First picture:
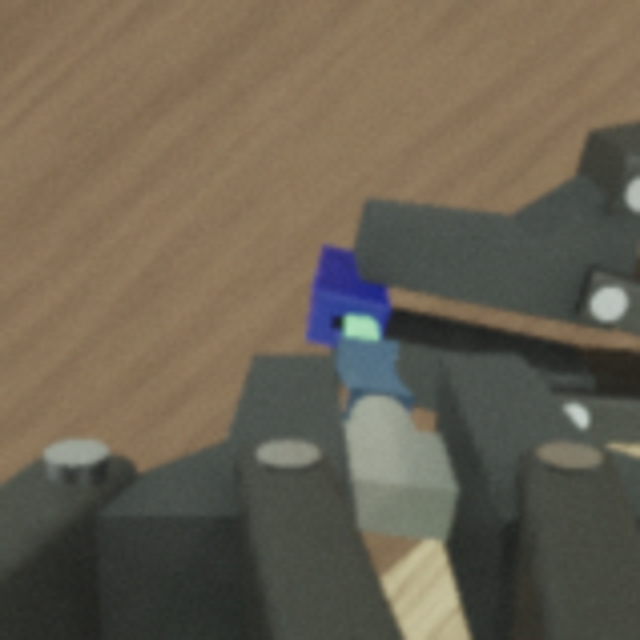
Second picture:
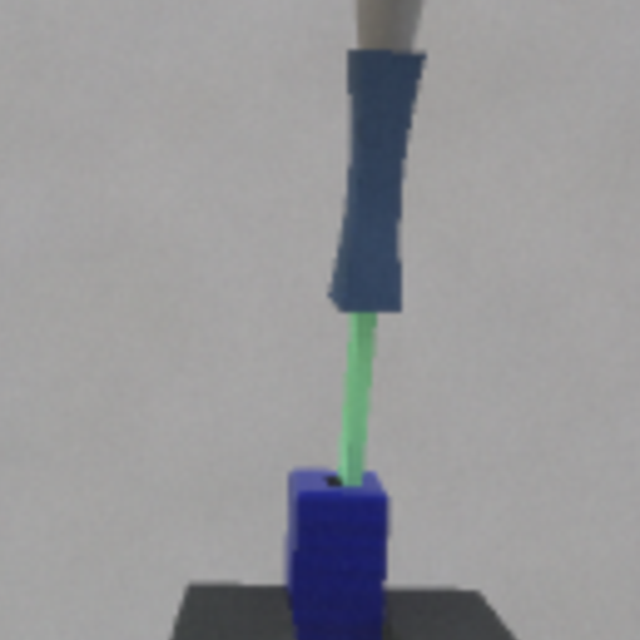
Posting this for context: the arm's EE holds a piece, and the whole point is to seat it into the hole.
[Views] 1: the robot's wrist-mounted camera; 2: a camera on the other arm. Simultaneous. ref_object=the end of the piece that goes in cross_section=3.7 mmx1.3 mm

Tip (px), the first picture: (358, 322)
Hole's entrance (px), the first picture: (347, 324)
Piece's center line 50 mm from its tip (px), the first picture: (396, 492)
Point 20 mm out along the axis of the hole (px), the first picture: (346, 380)
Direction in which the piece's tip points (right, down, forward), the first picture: [0.00, -0.32, 0.95]
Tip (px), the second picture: (349, 480)
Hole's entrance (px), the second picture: (338, 480)
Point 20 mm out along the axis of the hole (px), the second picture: (351, 212)
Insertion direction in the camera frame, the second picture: [-0.02, 0.96, 0.28]
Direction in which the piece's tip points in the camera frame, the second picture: [-0.05, 0.94, 0.34]
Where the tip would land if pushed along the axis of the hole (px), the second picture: (349, 484)
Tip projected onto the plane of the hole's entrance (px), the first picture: (358, 321)

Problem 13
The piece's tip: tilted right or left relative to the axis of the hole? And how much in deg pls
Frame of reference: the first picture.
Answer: Left, 4 degrees

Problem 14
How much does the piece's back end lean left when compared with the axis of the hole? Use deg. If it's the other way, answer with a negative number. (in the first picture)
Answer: -4

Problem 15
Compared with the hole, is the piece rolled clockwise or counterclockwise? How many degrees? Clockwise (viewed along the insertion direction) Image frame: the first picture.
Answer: Can't tell exactly from this view: somewhere between 16 degrees clockwise and 17 degrees counterclockwise. I'd look again from closer, or from another side.

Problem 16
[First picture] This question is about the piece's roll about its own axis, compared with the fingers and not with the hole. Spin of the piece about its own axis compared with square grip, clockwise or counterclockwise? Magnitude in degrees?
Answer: Hard to tell from this view: probably between 25 degrees clockwise and 7 degrees counterclockwise. I'd look again from closer, or from another side.

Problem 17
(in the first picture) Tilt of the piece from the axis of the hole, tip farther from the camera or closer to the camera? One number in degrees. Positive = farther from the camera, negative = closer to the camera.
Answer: 0

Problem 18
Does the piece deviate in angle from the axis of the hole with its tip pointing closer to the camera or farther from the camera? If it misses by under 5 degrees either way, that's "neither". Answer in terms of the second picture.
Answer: neither

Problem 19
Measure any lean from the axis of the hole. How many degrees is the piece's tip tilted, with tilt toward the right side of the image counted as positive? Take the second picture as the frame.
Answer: -2°
